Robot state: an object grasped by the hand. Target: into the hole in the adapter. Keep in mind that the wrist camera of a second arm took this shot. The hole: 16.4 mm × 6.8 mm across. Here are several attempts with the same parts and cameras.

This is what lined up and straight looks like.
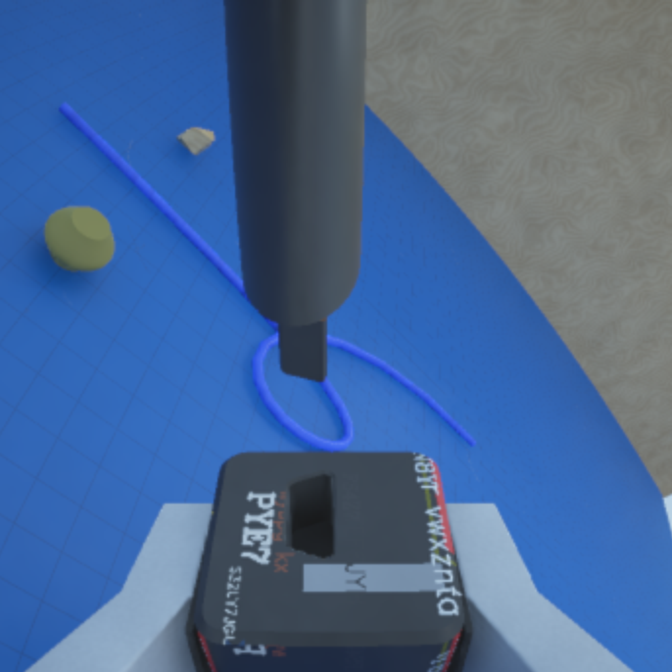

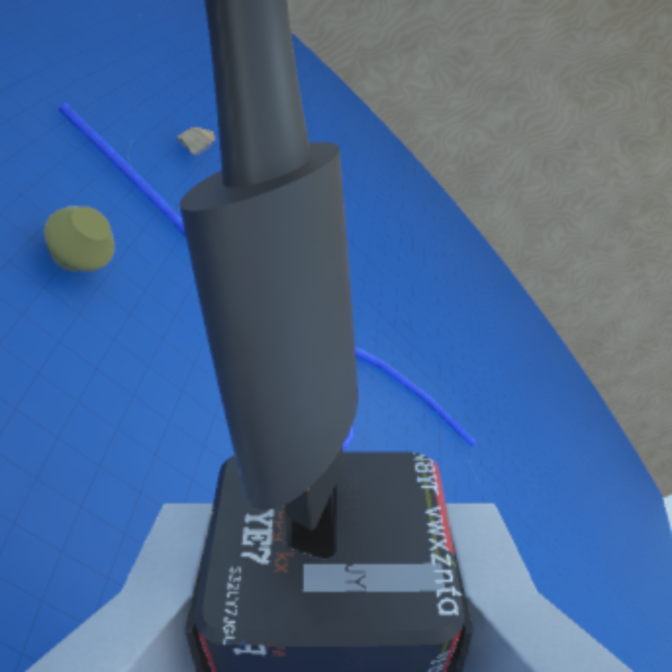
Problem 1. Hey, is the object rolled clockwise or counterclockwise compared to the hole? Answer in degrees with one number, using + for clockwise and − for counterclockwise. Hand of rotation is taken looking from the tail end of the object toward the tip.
18

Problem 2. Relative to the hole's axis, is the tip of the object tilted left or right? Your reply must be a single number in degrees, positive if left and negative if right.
-5

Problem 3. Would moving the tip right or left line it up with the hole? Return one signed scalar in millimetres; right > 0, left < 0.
-0.7

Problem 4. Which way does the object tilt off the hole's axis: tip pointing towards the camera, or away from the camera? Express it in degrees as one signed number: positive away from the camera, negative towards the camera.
-3

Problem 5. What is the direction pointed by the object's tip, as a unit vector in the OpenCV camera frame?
[0.09, 0.75, 0.65]

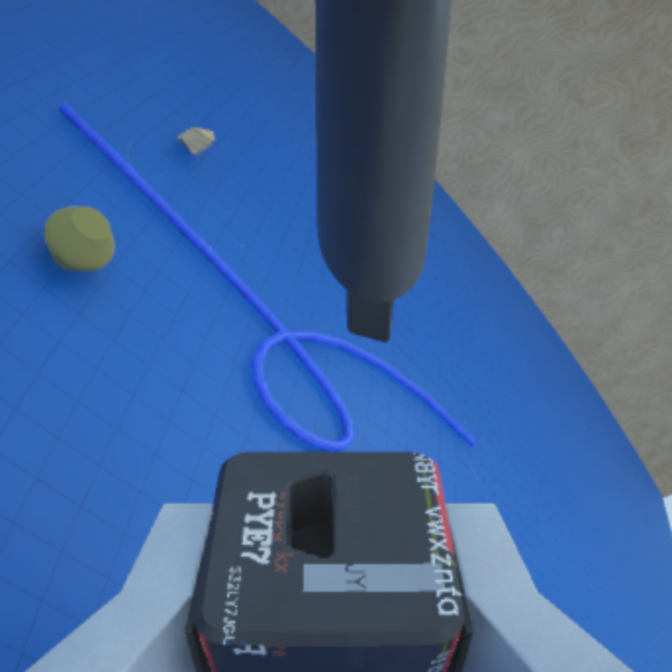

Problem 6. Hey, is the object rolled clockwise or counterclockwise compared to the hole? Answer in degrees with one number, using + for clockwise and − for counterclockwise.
0

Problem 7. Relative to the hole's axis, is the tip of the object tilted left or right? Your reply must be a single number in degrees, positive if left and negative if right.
0

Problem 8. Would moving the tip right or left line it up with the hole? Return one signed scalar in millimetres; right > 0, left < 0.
-7.2

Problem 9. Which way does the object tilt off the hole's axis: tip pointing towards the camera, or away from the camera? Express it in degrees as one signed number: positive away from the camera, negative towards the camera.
8

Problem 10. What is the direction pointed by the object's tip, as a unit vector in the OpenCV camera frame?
[0.00, 0.62, 0.79]

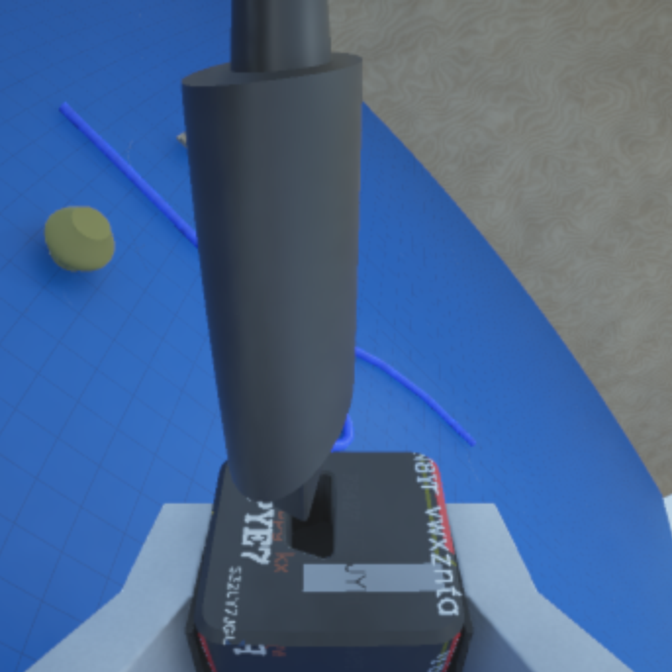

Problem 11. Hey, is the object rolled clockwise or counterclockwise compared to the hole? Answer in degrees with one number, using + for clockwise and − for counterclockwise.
10

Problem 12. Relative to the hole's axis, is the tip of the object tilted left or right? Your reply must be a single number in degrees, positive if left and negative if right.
0

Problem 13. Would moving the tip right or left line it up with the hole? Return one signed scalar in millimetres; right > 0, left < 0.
1.2

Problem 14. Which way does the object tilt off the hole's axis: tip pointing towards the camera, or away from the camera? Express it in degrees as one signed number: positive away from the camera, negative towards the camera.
0

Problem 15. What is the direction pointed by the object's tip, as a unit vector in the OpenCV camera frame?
[0.00, 0.72, 0.70]

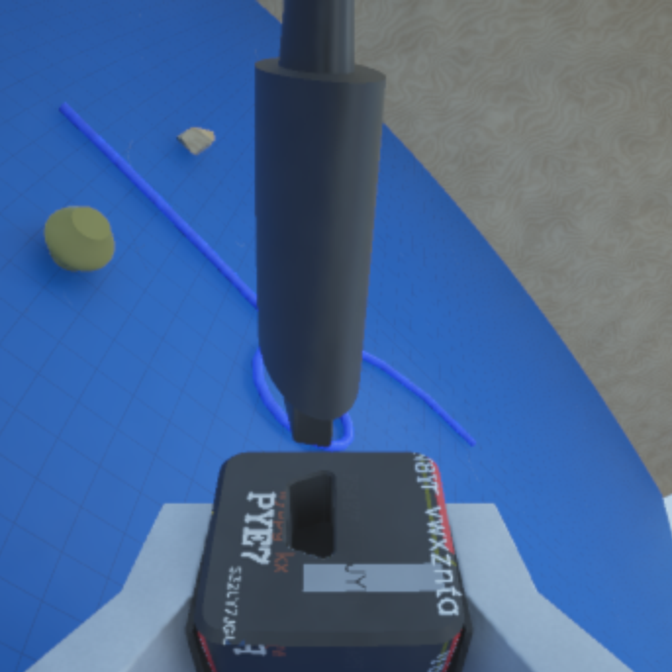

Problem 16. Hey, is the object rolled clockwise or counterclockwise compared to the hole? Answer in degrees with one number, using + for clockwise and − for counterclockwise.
-11

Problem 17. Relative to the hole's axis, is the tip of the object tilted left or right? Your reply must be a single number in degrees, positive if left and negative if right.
2

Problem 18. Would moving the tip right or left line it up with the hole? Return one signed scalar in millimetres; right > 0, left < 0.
0.3

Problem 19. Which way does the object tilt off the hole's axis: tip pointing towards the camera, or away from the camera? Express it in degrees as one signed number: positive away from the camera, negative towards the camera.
0

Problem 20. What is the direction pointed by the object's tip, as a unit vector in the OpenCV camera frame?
[-0.04, 0.72, 0.70]

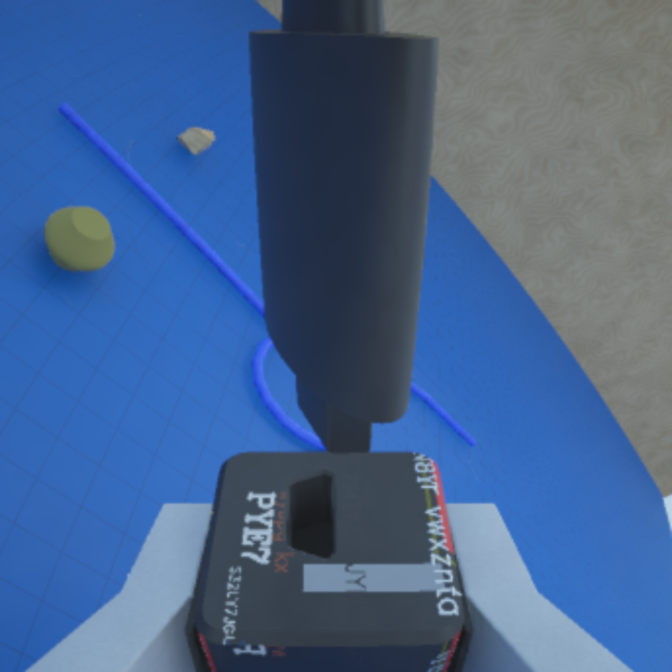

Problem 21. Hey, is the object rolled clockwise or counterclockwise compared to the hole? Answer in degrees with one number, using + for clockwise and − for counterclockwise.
-24

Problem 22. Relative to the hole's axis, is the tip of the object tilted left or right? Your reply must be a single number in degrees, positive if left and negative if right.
0

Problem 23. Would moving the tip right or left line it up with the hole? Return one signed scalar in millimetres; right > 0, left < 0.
-2.8

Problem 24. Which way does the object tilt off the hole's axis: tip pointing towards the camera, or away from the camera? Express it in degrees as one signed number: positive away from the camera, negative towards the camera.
0

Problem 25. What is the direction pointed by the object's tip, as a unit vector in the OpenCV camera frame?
[0.00, 0.72, 0.70]

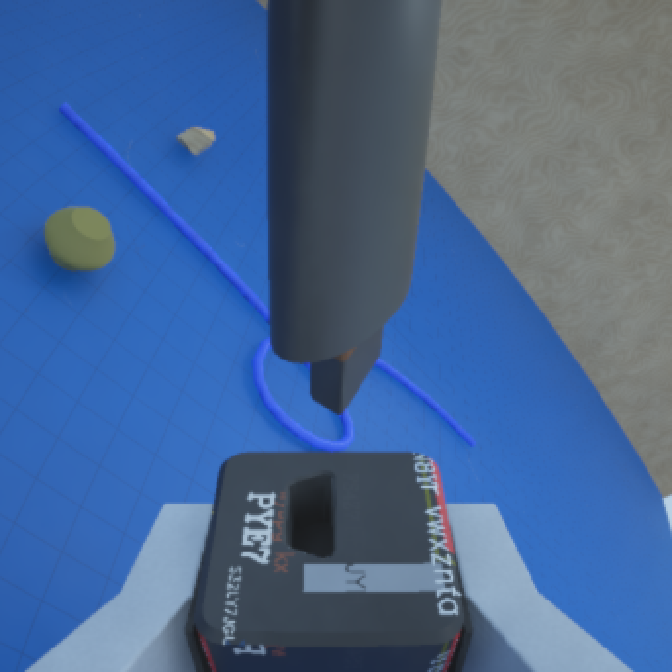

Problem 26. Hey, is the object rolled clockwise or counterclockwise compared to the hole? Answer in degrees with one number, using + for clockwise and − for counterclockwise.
22

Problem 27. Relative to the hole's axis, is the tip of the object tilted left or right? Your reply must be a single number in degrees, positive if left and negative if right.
2

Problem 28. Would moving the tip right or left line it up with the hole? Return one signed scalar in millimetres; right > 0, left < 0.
-4.6

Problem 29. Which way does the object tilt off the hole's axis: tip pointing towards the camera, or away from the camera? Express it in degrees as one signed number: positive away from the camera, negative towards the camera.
0

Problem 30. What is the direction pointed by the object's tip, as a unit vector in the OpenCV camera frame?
[-0.04, 0.72, 0.70]
